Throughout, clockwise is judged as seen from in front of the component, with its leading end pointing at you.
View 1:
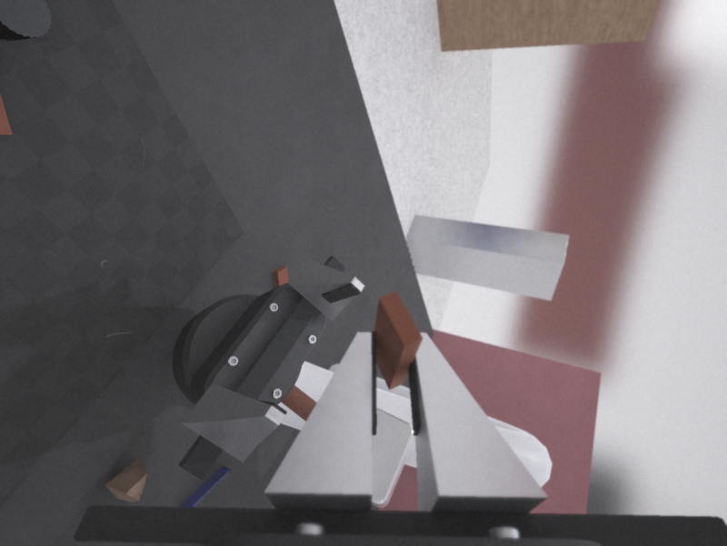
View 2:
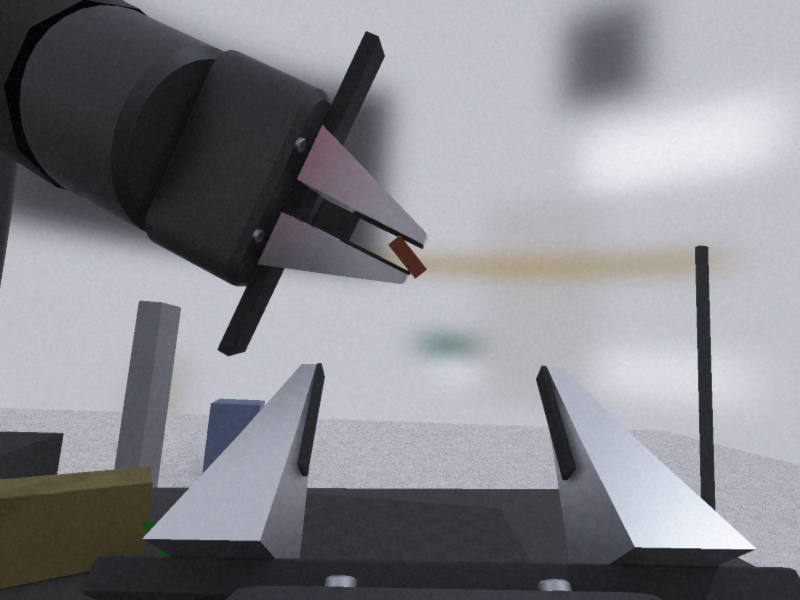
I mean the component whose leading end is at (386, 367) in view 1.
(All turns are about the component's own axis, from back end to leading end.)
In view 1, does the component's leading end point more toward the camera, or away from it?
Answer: Away
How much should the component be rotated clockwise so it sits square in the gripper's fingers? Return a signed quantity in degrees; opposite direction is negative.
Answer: -25
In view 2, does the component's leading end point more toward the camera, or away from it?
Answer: Toward
